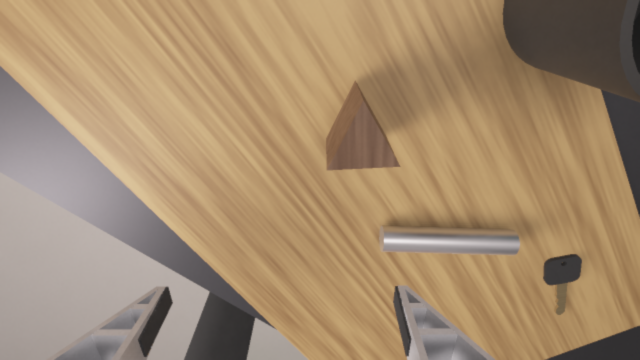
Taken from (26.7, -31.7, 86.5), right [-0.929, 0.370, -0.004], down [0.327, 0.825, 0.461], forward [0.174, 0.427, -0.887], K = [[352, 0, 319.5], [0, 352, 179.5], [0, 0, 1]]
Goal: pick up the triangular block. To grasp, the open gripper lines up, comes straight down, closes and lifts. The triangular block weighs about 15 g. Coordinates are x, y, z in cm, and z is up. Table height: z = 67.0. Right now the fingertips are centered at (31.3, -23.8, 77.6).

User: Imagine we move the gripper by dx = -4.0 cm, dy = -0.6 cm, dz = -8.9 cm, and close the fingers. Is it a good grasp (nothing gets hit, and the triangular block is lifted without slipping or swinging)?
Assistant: Yes.

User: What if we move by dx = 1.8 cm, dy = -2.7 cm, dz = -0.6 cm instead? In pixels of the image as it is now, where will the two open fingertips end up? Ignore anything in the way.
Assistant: (87, 240) and (315, 239)

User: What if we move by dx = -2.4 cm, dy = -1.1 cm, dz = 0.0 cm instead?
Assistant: (216, 250) and (456, 249)

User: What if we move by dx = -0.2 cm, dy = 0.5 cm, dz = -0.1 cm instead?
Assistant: (185, 300) and (402, 300)

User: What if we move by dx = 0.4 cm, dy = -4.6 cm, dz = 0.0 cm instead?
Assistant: (72, 190) and (336, 188)
